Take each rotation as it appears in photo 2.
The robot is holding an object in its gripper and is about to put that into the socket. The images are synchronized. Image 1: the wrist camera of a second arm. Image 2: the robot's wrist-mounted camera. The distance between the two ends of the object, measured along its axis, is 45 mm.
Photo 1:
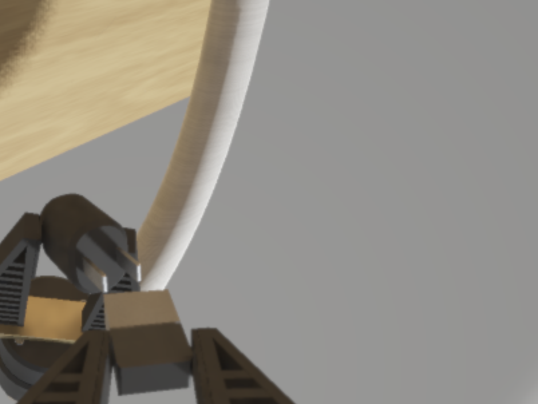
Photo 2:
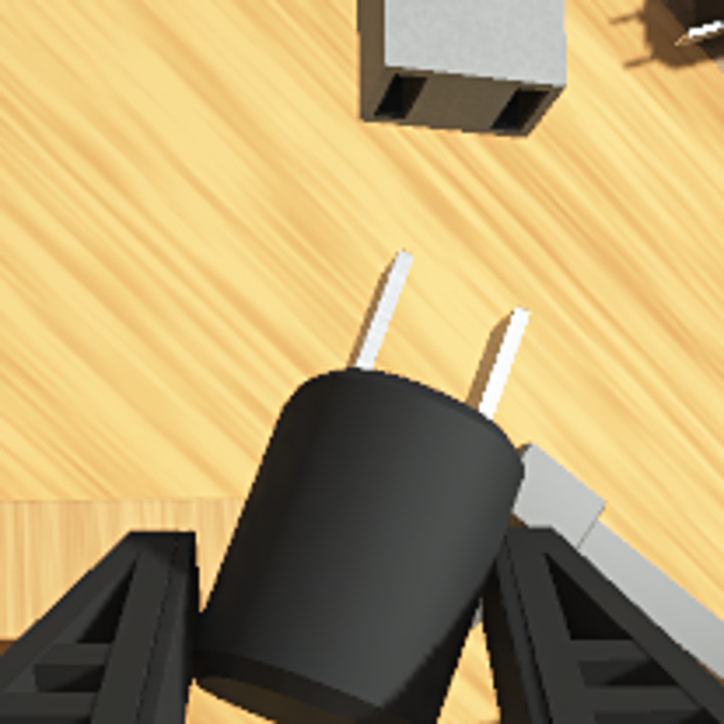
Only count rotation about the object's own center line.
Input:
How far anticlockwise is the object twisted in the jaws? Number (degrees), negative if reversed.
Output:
-16
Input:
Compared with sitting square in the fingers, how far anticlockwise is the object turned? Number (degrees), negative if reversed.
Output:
-16
